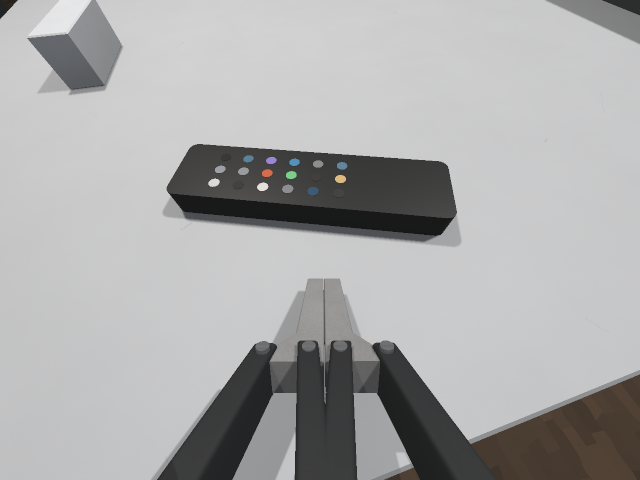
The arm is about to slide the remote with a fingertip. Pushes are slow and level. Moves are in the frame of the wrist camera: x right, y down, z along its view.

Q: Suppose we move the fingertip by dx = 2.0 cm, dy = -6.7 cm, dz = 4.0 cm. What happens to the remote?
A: It slides, and turns counterclockwise by about 25° (seen from above).

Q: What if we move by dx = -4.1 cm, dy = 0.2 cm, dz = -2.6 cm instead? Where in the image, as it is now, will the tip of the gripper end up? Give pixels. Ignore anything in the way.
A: (230, 306)
